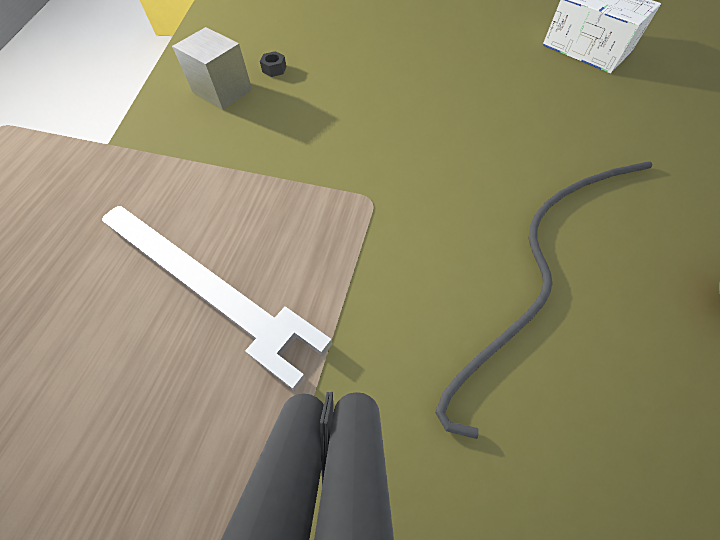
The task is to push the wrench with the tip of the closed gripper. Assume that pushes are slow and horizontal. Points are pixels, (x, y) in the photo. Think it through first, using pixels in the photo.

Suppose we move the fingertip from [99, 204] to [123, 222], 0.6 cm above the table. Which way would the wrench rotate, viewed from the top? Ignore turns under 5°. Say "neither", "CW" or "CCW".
Center of mass: [211, 288]
The line of the push goes through the center of mass.
That leaves almost no lever to turn it.
Answer: neither
